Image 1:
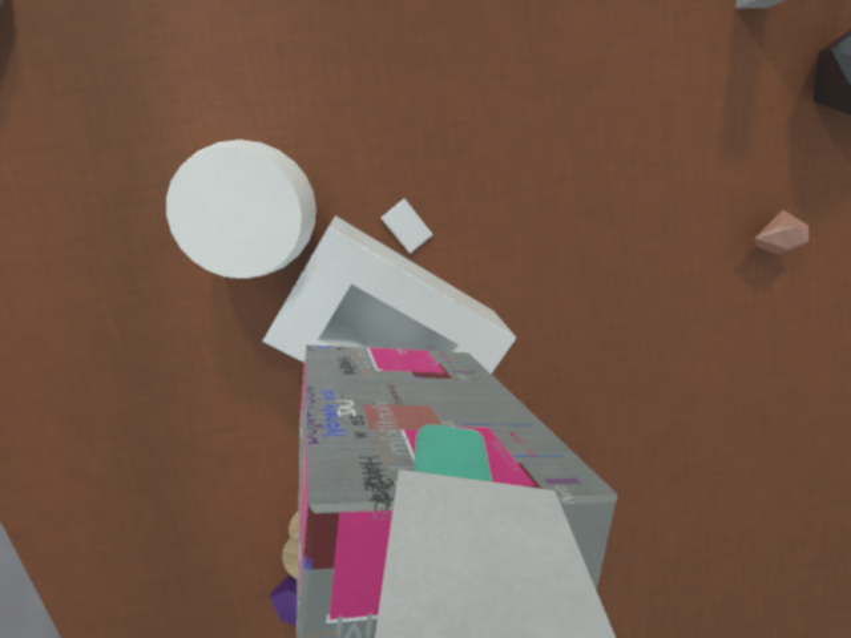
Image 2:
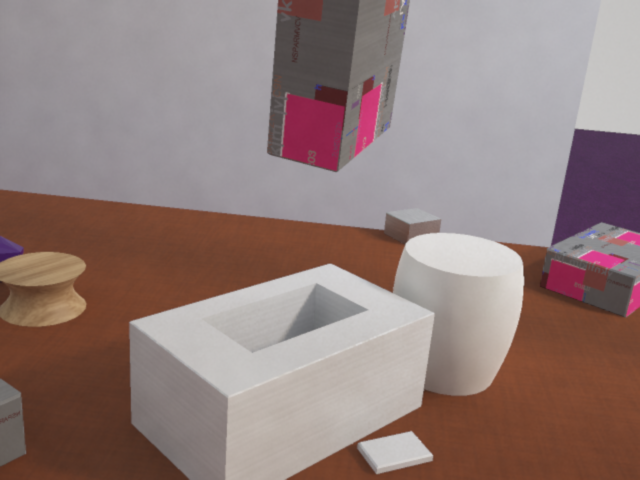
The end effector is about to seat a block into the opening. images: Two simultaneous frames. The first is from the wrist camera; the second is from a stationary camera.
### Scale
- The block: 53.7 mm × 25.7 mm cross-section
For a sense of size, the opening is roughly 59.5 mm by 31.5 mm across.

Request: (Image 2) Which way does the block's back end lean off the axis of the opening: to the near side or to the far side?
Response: Near side
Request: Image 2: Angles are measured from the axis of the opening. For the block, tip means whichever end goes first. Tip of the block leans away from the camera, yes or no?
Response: Yes
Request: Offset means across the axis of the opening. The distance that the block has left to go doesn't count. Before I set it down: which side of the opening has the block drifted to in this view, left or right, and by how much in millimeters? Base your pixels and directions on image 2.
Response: Right, 11.8 millimeters
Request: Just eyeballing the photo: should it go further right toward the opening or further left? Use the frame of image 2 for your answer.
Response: It should go further left.
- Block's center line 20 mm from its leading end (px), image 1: x=397, y=410
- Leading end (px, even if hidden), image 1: x=386, y=384
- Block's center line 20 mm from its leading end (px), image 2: x=339, y=86
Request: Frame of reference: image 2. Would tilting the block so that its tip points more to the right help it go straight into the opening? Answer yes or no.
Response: yes
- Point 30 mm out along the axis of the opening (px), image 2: x=292, y=242
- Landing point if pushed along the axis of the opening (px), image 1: x=380, y=320
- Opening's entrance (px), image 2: x=287, y=314
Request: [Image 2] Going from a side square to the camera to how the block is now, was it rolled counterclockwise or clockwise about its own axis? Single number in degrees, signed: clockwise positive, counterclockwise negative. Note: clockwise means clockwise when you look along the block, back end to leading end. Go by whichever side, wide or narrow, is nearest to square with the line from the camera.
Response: 20
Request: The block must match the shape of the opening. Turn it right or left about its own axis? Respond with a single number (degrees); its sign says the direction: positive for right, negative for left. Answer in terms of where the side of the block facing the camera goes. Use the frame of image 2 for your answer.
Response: -24
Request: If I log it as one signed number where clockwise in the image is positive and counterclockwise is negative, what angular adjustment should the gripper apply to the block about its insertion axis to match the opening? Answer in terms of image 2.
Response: 24°
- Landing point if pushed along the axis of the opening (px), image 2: x=318, y=314
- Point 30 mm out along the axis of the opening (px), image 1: x=392, y=367
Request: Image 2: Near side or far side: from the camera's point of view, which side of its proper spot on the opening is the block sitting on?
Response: Far side
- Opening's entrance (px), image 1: x=389, y=342
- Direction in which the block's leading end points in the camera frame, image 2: [-0.10, 0.88, 0.47]
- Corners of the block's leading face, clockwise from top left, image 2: x=270, y=155, x=329, y=115, x=386, y=129, x=336, y=172
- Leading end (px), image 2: x=332, y=141
